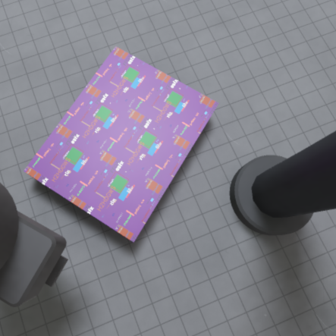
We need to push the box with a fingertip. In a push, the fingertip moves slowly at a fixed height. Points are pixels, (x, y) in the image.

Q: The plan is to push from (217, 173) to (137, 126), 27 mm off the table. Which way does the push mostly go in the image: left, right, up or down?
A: left

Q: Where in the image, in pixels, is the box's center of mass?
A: (124, 141)

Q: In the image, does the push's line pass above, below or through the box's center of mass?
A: Above it

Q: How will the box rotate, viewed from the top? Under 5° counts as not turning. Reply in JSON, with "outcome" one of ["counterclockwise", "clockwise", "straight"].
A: {"outcome": "counterclockwise"}
